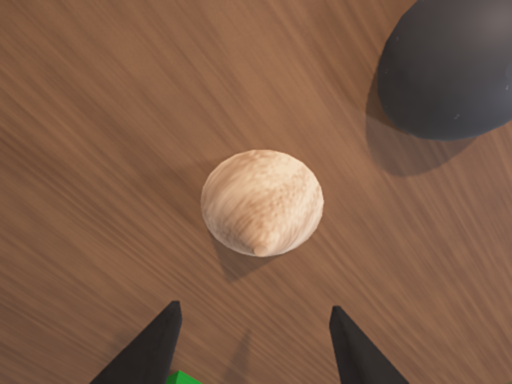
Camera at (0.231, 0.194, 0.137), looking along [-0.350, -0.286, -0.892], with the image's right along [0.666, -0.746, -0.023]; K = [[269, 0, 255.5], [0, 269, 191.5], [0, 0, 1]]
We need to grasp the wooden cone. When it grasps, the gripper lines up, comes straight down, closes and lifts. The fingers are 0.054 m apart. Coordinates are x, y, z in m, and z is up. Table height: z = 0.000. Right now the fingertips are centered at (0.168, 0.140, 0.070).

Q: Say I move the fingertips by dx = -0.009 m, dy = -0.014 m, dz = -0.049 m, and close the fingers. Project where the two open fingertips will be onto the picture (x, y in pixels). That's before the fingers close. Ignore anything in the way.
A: (216, 256) and (314, 259)

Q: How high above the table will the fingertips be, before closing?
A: 0.021 m

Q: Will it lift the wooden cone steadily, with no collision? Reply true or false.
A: false

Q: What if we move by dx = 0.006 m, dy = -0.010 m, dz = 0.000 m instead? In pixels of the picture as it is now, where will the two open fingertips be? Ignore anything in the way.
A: (213, 315) and (361, 320)

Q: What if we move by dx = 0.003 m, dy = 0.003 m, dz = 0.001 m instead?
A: (179, 304) and (333, 309)

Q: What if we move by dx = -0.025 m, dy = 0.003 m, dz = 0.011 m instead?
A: (126, 369) and (277, 374)

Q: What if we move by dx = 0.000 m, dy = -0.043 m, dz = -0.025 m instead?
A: (267, 308) and (377, 311)

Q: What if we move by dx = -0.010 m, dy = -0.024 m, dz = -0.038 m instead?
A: (227, 281) and (330, 285)
